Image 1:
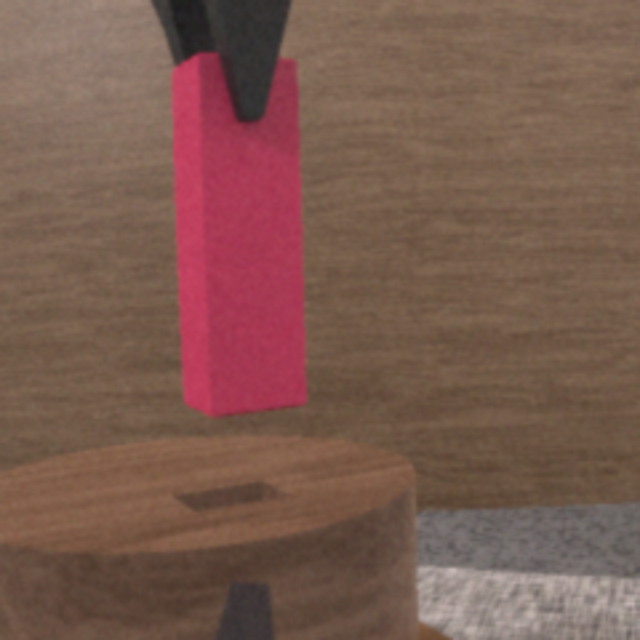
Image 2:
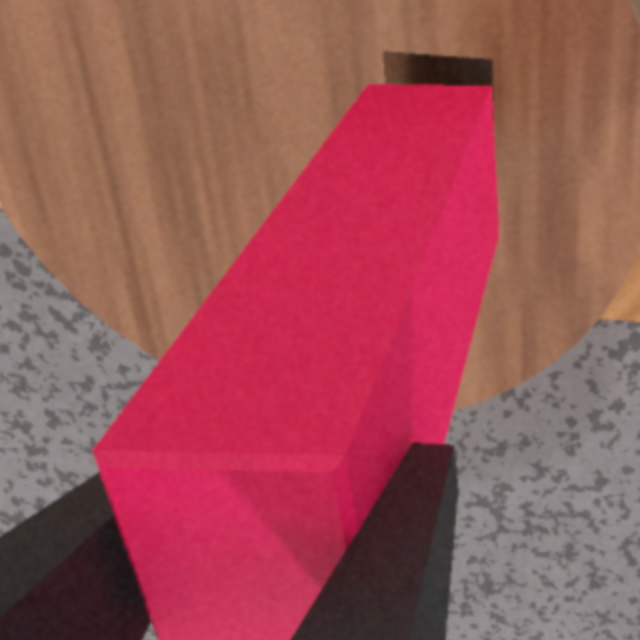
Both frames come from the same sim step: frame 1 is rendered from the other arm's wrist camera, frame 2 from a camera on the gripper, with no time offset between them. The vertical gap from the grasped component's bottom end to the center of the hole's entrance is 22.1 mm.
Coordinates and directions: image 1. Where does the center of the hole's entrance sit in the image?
(230, 495)

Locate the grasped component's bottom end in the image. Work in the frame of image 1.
(244, 406)

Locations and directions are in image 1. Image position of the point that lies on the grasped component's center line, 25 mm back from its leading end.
(240, 299)

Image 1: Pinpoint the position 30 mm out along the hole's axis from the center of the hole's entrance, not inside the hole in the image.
(221, 372)

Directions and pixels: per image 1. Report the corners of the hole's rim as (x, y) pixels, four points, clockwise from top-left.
(171, 495), (261, 481), (291, 495), (195, 512)

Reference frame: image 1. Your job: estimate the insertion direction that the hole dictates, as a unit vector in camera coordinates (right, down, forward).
[0.06, 0.98, 0.18]

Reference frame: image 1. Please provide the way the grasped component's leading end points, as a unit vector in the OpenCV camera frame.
[0.03, 0.97, 0.23]

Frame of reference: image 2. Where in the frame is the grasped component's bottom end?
(437, 160)

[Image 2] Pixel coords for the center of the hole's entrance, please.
(440, 125)

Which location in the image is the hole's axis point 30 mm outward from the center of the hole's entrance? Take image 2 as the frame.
(391, 200)

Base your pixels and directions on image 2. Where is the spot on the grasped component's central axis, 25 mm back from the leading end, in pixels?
(401, 238)

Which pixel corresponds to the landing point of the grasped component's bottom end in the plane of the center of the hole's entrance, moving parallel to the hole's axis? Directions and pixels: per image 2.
(469, 108)

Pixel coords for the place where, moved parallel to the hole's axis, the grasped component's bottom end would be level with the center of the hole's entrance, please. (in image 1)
(250, 497)

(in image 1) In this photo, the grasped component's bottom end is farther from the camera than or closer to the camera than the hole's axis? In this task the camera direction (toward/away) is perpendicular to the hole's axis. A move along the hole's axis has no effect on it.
Closer

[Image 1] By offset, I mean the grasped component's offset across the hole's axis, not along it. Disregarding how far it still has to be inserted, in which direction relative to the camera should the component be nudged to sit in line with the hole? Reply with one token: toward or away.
away

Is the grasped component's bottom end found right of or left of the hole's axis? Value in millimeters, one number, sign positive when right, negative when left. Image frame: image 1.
4.9

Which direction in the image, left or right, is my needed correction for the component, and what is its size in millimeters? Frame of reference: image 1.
Left, 4.9 mm

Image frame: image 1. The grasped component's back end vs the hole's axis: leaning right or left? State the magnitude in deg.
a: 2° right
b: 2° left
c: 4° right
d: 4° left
a

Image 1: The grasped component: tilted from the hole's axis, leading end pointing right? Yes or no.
No

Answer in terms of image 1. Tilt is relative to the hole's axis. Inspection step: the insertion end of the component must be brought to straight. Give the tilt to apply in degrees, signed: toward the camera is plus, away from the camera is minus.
3°

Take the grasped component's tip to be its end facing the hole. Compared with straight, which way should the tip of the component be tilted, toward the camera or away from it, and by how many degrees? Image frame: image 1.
Toward the camera, 3°

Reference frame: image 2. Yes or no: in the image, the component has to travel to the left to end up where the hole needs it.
Yes

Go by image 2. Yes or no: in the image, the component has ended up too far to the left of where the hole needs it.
No
